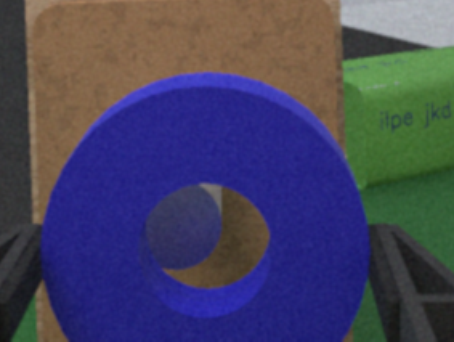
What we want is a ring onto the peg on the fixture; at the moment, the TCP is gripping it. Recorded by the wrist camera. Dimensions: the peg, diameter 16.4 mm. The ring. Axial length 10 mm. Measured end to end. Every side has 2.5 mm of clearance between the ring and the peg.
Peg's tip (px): [176, 224]
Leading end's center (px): [208, 226]
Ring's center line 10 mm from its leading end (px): [205, 250]
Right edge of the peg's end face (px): [221, 227]
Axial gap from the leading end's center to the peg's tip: 9 mm
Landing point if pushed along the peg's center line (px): [208, 208]
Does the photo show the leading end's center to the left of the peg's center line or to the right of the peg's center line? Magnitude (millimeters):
6 mm right
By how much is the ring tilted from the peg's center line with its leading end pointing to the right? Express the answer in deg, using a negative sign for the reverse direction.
2
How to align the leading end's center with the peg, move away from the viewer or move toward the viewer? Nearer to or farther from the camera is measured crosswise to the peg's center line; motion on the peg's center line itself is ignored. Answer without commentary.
Away
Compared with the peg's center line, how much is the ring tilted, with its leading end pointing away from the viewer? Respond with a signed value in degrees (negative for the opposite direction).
0
